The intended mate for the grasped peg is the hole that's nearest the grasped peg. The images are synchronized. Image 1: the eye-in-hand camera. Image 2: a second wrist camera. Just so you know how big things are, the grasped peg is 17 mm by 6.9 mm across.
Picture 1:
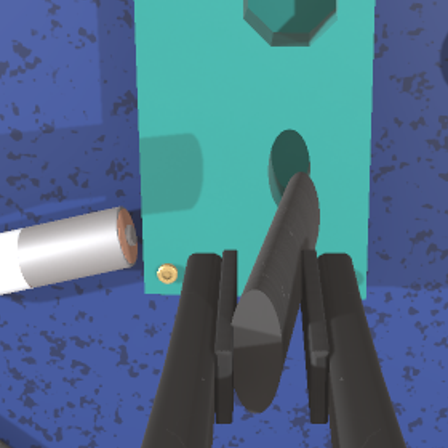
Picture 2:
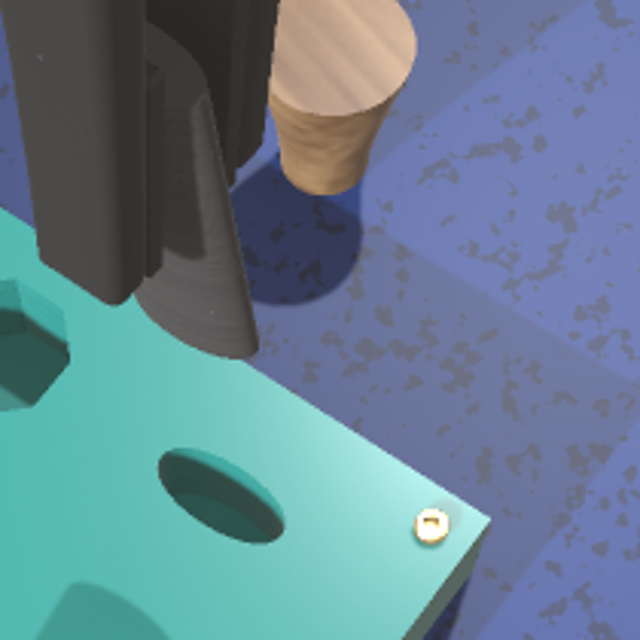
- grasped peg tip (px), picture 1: [300, 217]
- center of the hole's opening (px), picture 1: [289, 171]
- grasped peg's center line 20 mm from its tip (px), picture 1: [284, 265]
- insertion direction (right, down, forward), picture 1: [0.05, -0.24, 0.97]
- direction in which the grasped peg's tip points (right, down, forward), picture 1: [0.17, -0.19, 0.97]
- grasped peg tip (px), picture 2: [195, 314]
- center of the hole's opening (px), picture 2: [221, 495]
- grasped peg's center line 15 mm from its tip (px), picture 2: [175, 244]
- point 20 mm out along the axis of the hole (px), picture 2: [219, 421]
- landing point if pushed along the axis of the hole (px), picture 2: [201, 459]
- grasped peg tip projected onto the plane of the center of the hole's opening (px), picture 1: [301, 149]
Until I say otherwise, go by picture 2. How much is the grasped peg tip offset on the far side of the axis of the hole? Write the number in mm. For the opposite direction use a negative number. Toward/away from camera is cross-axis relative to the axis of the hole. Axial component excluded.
+5.3
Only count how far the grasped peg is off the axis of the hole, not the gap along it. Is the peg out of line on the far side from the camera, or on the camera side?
On the far side from the camera, 5.3 mm.
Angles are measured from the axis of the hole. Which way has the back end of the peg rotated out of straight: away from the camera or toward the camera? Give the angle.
Toward the camera, 3.5°
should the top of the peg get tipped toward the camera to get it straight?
no
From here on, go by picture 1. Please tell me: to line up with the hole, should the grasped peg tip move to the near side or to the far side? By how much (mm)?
5.2 mm to the far side
